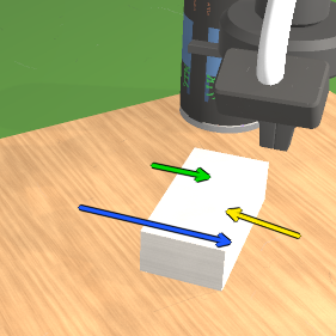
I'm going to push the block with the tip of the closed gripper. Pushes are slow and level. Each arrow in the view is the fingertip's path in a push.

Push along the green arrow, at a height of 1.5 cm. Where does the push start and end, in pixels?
From [153, 165] to [207, 176]

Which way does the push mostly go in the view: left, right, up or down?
right

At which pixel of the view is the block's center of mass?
[207, 214]

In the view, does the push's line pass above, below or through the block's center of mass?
Above it

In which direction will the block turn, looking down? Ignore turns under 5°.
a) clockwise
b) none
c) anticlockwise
a
